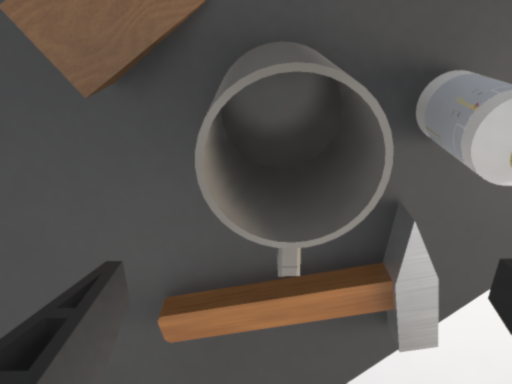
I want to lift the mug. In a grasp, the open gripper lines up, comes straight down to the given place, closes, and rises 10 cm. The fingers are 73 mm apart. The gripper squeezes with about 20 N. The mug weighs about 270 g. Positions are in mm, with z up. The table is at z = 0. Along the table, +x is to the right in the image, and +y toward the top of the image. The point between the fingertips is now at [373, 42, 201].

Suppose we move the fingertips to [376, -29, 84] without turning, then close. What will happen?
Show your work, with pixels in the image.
Open fingertips: [214, 250] and [347, 249]
Their height above the table: 84 mm
Way in: clear.
The fingers overlap it by 6 mm from their tips.
Width at the pads: 11 mm
Once gripped, the pads press on it head-on.
Weight: about 270 g
Center of mass: [285, 138], 50 mm horizontally from the middle of where it's gripped
The pads can hold that.
Answer: It's held firmly, and lifts cleanly.

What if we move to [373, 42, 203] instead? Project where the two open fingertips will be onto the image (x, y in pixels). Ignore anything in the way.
[123, 286] and [498, 284]
